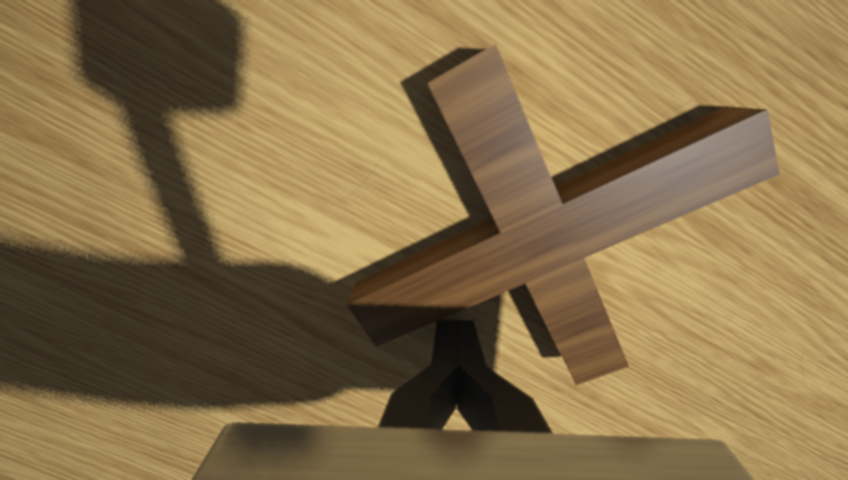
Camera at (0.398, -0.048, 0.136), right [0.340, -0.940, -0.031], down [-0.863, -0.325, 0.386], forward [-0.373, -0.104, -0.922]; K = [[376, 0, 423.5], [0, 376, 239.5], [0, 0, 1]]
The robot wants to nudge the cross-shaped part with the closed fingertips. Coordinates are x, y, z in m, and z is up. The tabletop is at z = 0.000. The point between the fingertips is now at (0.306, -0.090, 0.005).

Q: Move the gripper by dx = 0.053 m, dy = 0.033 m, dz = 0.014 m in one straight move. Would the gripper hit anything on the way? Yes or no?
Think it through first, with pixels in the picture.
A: Path of the gripper's tip: (454, 340) to (421, 215)
Height above the table: 0.005 m to 0.019 m
After 0.007 m, a finger hits the cross-shaped part at (431, 322).
Answer: Yes
